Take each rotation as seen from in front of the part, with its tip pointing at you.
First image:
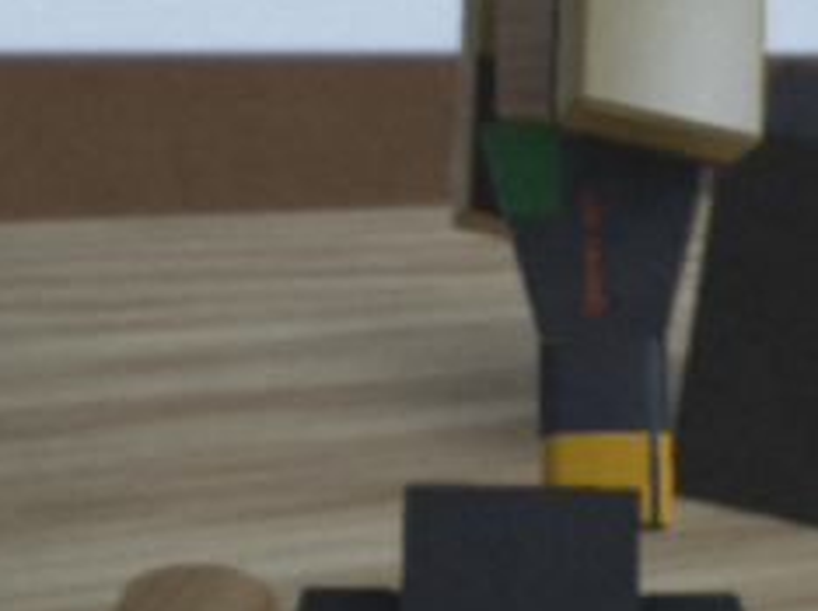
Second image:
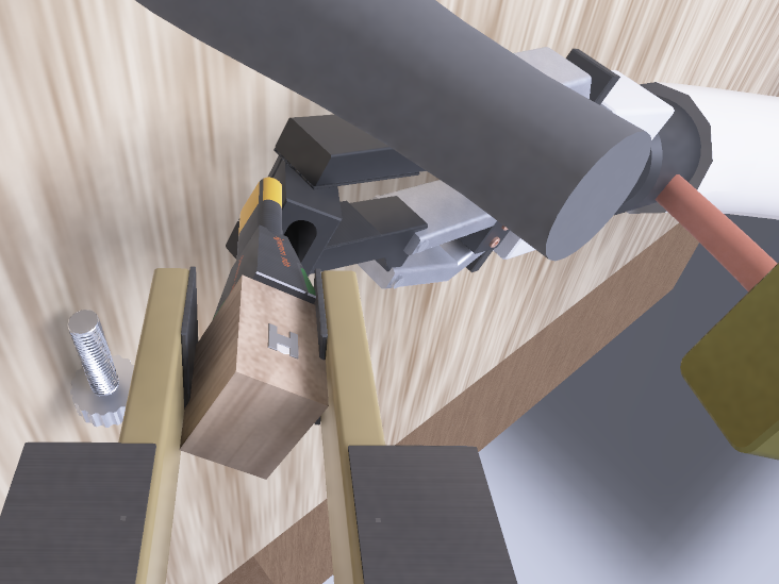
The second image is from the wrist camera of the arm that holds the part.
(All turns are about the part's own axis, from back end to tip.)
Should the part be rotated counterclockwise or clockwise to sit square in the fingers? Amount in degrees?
26.5° clockwise

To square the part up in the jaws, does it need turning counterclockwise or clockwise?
clockwise
